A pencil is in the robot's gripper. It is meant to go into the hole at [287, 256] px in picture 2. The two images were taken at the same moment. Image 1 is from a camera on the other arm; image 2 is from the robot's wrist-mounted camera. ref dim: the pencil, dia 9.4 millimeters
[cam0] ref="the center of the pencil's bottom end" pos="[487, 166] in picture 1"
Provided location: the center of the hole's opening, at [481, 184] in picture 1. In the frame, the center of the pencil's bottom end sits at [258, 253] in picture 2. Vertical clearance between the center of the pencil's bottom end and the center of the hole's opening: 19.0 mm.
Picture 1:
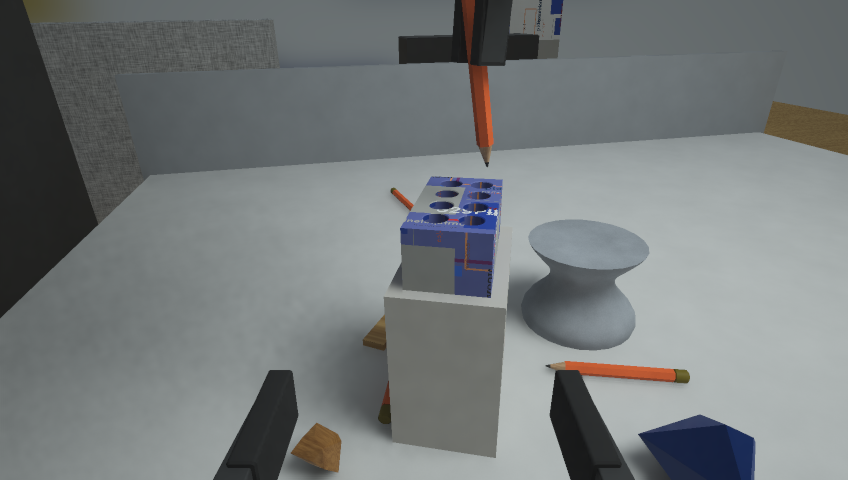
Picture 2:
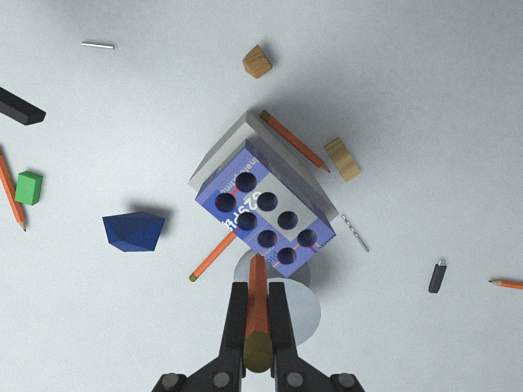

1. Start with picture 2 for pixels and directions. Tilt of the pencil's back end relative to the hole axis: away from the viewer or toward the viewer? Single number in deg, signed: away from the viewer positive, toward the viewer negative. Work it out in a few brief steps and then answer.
Leading end at [258, 253]
50 mm back along its center line: [258, 290]
If it were straight, that would be at [260, 307]
The difference has a component of 16.1 px toward the viewer
At about 1.77 px/mm, that's 16.1 / 1.77 = 9.1 mm
Its back end leans asin(9.1 / 50) = 10° that way, so its leading end points away from the viewer
So: -10
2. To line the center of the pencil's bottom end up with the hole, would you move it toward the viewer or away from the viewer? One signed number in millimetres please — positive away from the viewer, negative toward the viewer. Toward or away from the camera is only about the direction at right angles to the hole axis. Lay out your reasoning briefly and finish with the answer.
Picture 2: leading end at [258, 253], hole at [287, 256]
Picture 1: leading end at [487, 166], hole at [481, 184]
Let g be the gap along the axis, d the offset away from picture 2's camera, and s the offset to the right in picture 2
s ≈ -18.7 mm
In picture 2 it looks -5.0 mm out along the axis: 0.52 g + 0.85 d + 0.07 s = -5.0
In picture 1 it looks 10.2 mm out along the axis: 0.95 g + 0.24 d + 0.22 s = 10.2
Solving: g = 19.1 mm, d = -16.0 mm
So: 16.0
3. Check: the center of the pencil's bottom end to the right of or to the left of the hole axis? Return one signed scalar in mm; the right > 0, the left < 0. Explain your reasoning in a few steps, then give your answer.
Leading end at [258, 253], hole at [287, 256]
Gap along the axis ≈ 19.0 mm
Pushed straight in, it lands at [257, 239]
Its miss has a component of 27.2 px to the left
Scale that way ≈ 1.45 px/mm
Offset = 27.2 / 1.45 = 18.8 mm
So: -18.8
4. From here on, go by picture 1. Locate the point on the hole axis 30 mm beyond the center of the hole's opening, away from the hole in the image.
[483, 137]
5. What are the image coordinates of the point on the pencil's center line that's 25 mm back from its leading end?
[483, 124]
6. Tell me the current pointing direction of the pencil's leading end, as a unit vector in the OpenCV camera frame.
[0.16, 0.84, 0.52]
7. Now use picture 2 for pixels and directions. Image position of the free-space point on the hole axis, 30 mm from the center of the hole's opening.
[292, 282]
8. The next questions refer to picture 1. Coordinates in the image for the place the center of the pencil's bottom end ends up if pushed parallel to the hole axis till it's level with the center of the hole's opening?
[485, 198]
